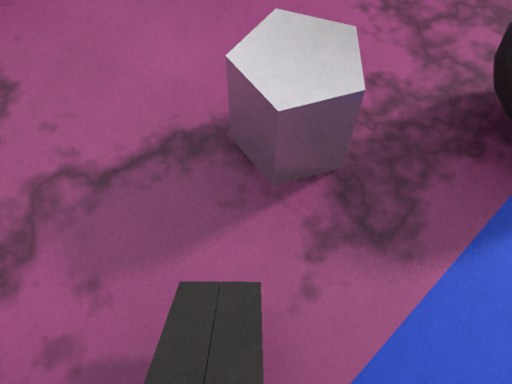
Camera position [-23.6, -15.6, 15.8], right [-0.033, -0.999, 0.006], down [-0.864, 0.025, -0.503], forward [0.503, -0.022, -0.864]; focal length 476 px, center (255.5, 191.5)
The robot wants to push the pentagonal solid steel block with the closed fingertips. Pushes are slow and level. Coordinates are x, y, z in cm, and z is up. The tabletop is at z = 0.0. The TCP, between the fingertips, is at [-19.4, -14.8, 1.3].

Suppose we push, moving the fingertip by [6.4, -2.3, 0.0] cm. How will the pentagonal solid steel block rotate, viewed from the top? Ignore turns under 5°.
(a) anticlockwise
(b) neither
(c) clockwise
b

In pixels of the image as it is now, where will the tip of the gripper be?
[283, 142]

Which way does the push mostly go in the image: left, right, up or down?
up
